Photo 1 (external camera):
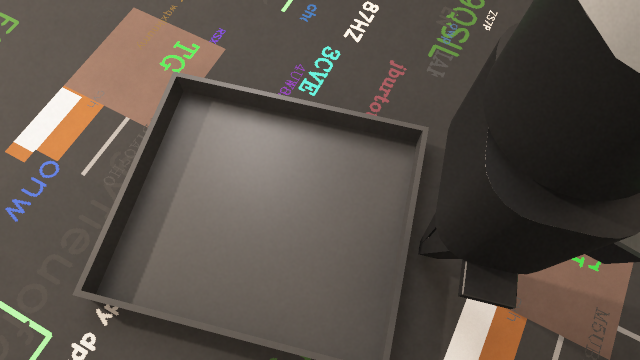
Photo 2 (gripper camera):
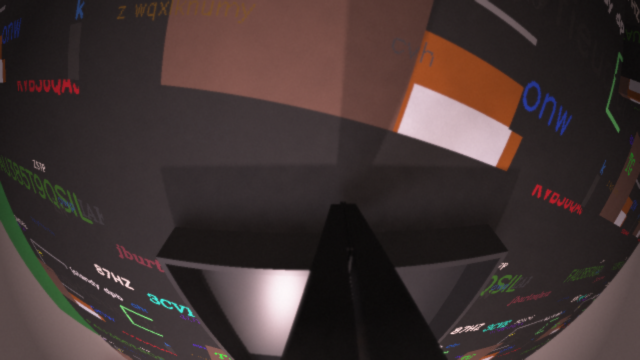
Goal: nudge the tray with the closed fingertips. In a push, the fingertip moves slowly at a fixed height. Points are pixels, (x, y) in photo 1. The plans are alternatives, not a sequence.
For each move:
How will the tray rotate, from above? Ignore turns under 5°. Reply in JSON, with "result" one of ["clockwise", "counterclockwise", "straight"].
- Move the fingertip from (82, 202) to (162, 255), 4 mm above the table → {"result": "counterclockwise"}
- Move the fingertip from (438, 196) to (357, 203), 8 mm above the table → {"result": "straight"}
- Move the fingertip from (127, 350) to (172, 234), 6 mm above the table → {"result": "clockwise"}
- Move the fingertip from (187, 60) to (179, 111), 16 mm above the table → {"result": "counterclockwise"}
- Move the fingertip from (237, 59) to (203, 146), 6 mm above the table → {"result": "counterclockwise"}
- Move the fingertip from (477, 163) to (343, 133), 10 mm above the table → {"result": "counterclockwise"}
